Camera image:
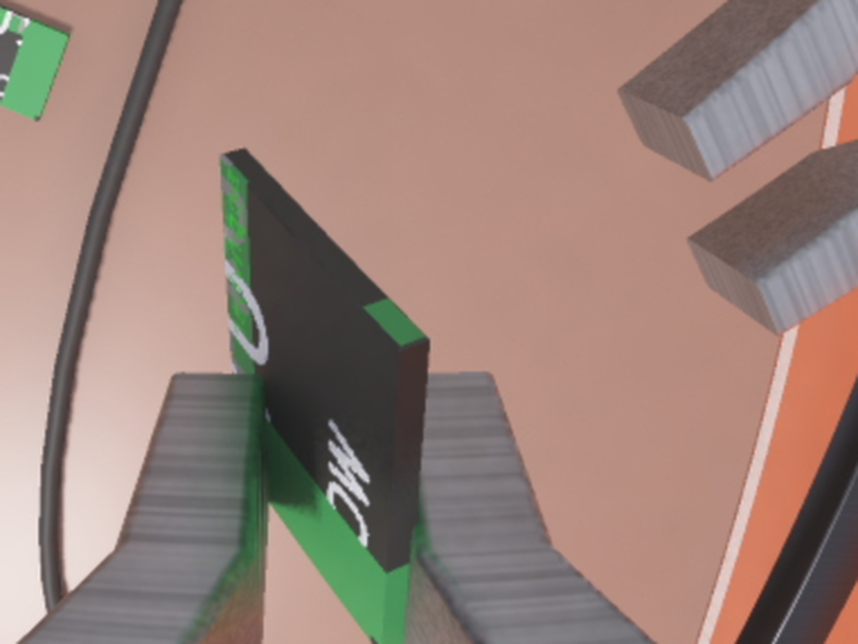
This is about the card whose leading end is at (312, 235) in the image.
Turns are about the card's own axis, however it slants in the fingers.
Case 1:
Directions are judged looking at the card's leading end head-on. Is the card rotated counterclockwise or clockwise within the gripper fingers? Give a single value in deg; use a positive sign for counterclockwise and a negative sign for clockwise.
29
